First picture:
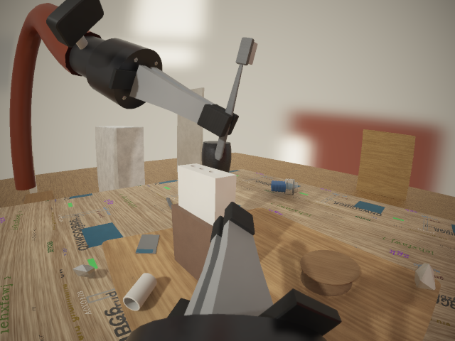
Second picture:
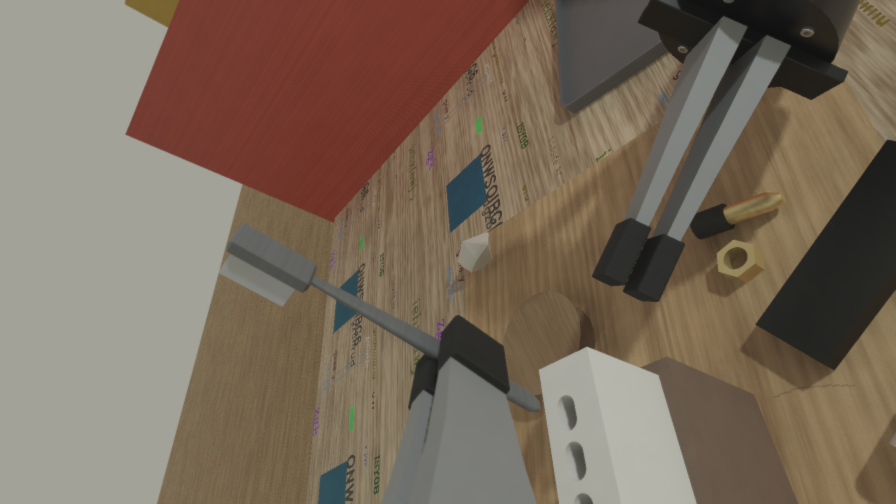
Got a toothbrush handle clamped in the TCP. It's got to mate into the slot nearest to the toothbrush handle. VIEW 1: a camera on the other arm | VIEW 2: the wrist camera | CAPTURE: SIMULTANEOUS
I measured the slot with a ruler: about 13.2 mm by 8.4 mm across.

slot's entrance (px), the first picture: [214, 172]
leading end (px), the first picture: [217, 159]
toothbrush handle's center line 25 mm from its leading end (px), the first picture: [223, 134]
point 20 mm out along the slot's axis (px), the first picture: [215, 151]
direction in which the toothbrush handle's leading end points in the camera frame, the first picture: [-0.24, 0.91, 0.35]
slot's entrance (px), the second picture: [566, 412]
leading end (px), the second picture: [537, 406]
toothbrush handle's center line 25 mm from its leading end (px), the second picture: [483, 376]
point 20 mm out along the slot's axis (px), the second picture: [528, 401]
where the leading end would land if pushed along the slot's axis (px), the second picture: [561, 412]
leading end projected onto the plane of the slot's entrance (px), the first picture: [217, 171]
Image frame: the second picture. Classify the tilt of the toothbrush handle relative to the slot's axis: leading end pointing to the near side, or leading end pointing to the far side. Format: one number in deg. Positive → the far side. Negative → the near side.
-10
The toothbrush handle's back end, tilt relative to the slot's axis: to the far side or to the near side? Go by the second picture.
far side
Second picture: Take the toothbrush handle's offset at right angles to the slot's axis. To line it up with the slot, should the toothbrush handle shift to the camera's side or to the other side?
the camera's side
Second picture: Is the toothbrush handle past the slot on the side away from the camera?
Yes
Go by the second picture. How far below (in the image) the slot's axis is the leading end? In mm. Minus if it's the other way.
0.6
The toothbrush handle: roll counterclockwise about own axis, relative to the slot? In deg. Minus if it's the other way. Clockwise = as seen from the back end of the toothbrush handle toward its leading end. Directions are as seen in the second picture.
16
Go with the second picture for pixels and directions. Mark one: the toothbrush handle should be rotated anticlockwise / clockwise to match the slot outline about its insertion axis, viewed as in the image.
clockwise
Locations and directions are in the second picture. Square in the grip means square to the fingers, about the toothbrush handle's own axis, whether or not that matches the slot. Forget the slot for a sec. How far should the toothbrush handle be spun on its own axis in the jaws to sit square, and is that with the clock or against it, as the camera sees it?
11 degrees against the clock
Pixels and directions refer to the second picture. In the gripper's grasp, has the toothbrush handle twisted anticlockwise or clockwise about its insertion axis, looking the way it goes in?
Clockwise
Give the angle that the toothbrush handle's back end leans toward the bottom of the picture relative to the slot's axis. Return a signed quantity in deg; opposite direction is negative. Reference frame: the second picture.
-11
